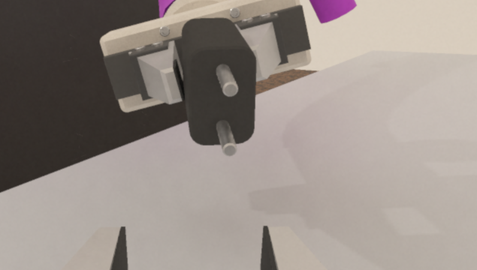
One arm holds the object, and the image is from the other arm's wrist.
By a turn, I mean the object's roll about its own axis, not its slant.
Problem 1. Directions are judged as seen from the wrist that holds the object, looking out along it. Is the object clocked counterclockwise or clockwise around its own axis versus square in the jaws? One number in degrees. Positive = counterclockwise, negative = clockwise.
13.6
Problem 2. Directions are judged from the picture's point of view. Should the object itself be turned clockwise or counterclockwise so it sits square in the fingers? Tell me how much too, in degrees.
13.6° counterclockwise
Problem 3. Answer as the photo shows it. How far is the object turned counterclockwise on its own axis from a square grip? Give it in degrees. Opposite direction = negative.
-13.6
